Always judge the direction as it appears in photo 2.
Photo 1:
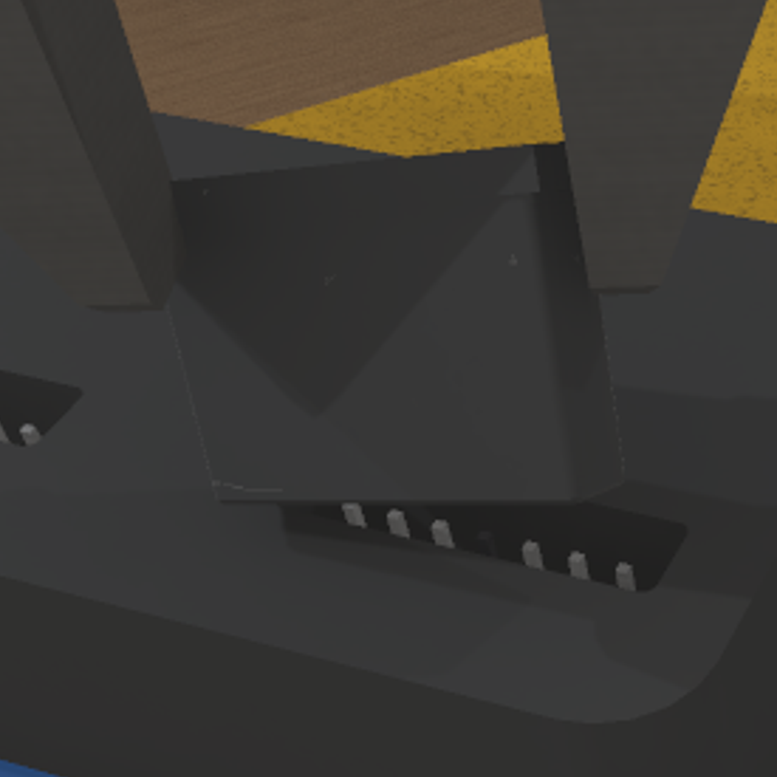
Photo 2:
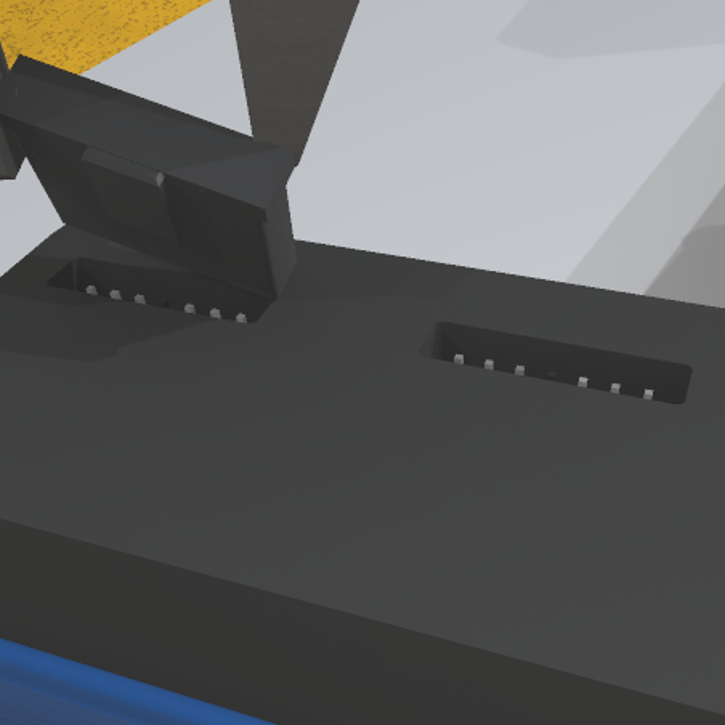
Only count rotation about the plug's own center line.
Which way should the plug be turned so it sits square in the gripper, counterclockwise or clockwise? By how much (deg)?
Counterclockwise, 23 degrees
